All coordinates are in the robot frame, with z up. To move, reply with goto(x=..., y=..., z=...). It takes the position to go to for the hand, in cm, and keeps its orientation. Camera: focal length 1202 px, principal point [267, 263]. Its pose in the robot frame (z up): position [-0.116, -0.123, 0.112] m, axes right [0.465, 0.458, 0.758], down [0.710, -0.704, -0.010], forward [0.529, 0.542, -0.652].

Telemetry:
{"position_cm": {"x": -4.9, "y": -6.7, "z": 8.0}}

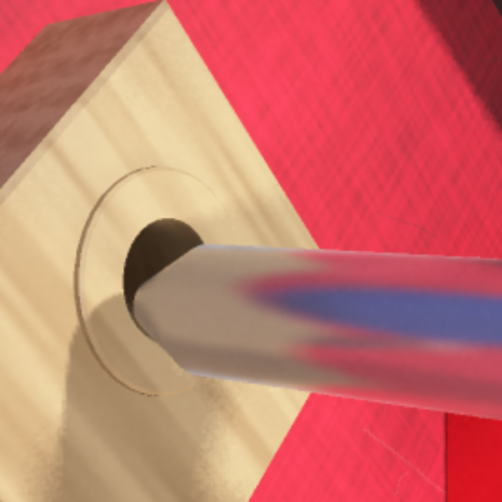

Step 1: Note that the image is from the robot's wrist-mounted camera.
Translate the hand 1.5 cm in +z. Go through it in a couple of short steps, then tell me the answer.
Now at {"x": -4.9, "y": -6.7, "z": 8.0}
Move by {"x": 0.0, "y": 0.0, "z": 1.5}
x: -4.9 + 0.0 = -4.9
y: -6.7 + 0.0 = -6.7
z: 8.0 + 1.5 = 9.5
Final answer: goto(x=-4.9, y=-6.7, z=9.5)
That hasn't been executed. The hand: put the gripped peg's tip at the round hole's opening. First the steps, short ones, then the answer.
Now at {"x": -4.9, "y": -6.7, "z": 8.0}
Move by {"x": 0.2, "y": 0.6, "z": -0.3}
x: -4.9 + 0.2 = -4.7
y: -6.7 + 0.6 = -6.1
z: 8.0 - 0.3 = 7.7
Final answer: goto(x=-4.7, y=-6.1, z=7.7)
